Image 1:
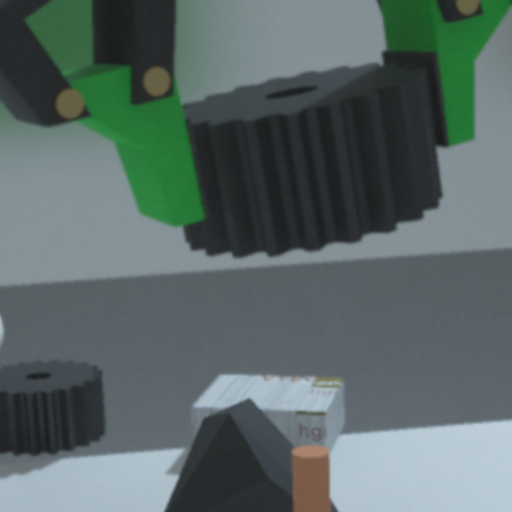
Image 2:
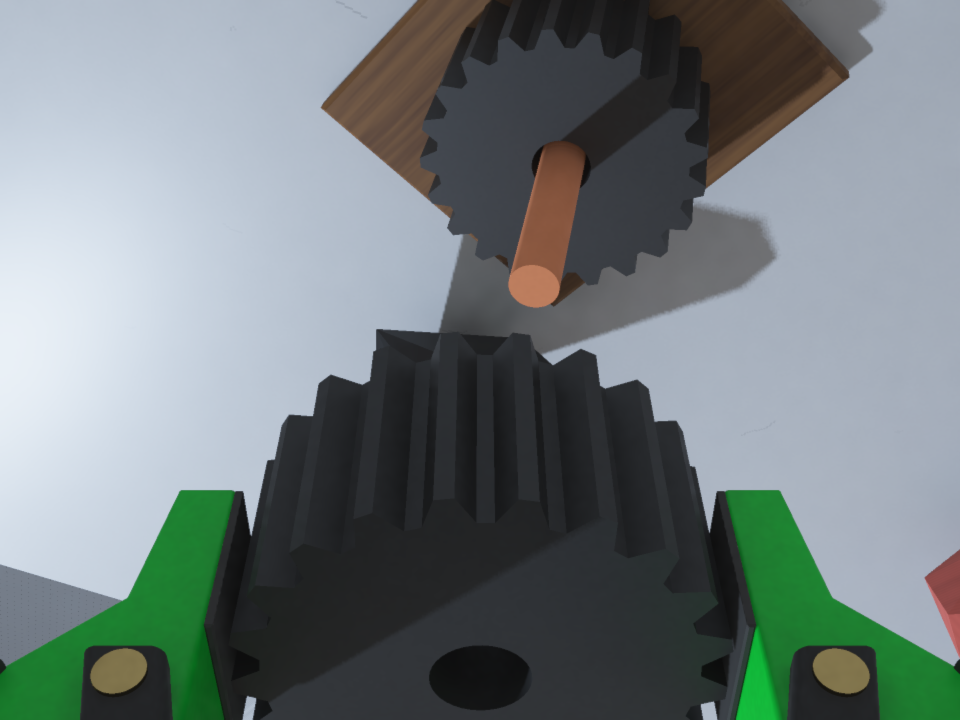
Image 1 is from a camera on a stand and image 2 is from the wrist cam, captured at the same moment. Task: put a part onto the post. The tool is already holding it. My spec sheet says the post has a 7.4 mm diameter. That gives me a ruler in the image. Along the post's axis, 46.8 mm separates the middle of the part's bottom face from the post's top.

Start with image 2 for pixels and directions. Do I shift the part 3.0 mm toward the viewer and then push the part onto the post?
Not yet. That move goes the wrong way. Swing the part's back end 9 degrees to the left and 3 degrees away from the viewer, pivoting on its leading end. Move the part 3.0 mm away from the viewer. Then guide it straight on.
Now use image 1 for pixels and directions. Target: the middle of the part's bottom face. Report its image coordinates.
(312, 217)
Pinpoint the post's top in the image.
(310, 451)
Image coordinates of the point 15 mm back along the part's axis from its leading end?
(298, 138)
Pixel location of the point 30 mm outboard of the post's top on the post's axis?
(307, 302)
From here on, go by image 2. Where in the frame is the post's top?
(533, 286)
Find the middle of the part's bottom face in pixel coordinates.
(480, 504)
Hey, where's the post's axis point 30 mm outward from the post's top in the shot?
(502, 425)
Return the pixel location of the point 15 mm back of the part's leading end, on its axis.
(480, 609)
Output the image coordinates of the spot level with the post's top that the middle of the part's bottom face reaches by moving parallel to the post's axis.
(535, 268)
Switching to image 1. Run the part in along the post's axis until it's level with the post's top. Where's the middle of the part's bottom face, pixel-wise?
(317, 456)
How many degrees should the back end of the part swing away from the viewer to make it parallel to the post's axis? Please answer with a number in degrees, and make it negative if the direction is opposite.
6
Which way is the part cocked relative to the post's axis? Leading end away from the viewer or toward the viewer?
Away
